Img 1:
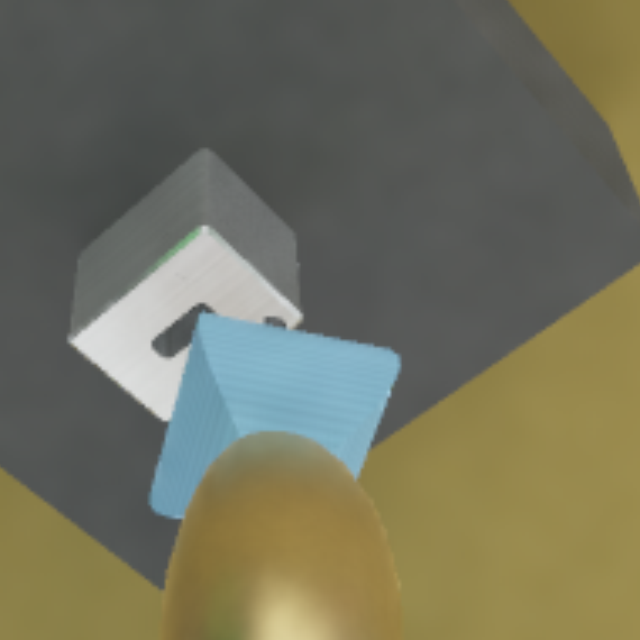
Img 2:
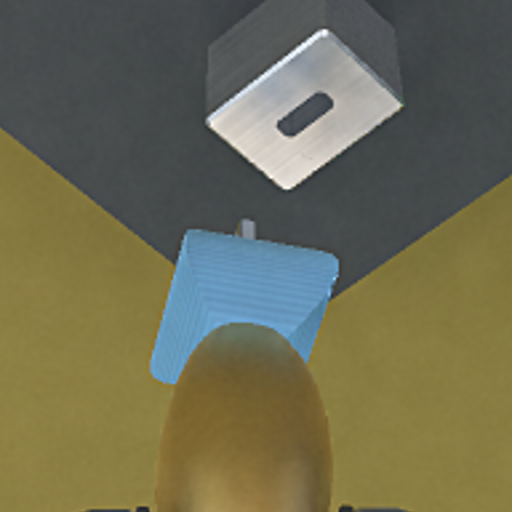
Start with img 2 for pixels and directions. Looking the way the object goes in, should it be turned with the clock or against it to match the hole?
With it

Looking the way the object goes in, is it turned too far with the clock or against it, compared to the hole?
Against it

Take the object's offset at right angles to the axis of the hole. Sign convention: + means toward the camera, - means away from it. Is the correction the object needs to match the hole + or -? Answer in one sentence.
The correction is +.

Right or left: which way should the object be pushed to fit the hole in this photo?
It should be pushed to the right.

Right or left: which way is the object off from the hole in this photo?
It's off to the left.
